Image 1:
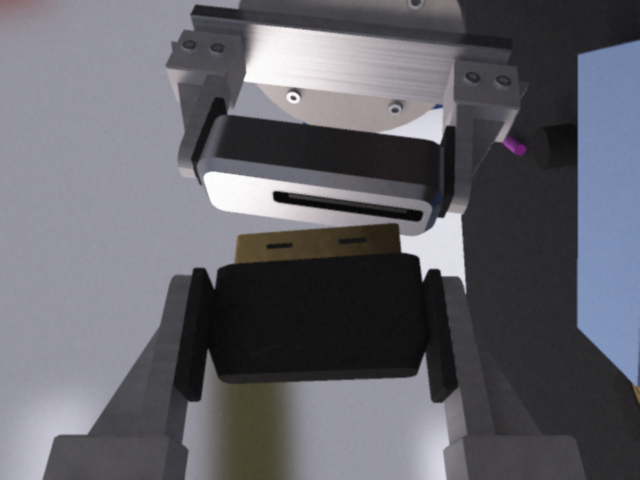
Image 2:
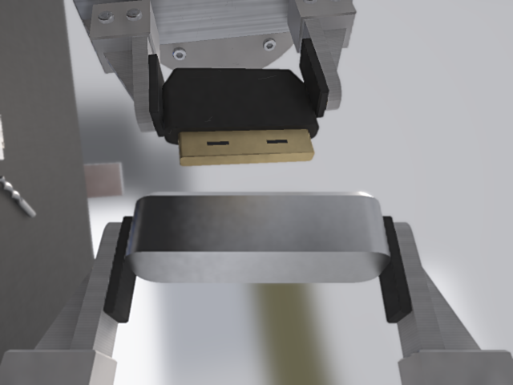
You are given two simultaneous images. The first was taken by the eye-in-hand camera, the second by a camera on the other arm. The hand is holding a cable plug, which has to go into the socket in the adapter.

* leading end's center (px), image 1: [317, 233]
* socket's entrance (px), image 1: [346, 206]
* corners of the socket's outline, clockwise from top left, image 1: [271, 189], [424, 210], [420, 222], [273, 202]
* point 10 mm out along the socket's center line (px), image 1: [340, 242]
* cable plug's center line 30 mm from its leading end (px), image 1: [316, 373]
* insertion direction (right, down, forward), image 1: [0.16, -0.84, 0.51]
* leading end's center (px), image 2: [249, 159]
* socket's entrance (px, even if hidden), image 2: [228, 204]
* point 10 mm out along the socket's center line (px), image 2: [229, 171]
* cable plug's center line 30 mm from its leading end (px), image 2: [234, 78]
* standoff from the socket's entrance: 10.9 mm
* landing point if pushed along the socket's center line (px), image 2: [248, 196]
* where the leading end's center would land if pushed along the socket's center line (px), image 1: [325, 193]

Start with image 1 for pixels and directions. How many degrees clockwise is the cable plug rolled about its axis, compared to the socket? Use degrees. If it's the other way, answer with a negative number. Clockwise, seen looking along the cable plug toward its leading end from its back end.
-8

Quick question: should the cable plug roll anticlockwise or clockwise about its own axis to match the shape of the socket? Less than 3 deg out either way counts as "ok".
clockwise

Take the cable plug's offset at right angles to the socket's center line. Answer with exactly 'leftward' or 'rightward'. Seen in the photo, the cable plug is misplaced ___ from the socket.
leftward

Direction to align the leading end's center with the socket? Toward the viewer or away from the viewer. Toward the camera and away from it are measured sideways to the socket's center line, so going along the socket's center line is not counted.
away

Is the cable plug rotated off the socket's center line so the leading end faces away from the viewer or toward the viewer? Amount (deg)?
away, 1 deg

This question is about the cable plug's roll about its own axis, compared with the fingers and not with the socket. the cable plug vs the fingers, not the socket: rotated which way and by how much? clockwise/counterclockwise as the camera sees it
counterclockwise, 8°

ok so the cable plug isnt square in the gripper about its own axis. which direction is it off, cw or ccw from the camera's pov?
ccw

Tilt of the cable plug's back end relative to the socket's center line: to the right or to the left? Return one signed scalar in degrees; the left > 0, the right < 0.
-9

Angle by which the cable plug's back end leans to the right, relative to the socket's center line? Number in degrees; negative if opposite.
9

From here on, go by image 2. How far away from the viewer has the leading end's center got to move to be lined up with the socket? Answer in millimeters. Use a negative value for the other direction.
4.2

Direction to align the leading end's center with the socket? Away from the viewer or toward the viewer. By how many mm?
away, 4.2 mm

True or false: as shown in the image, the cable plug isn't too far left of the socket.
True

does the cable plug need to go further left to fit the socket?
yes
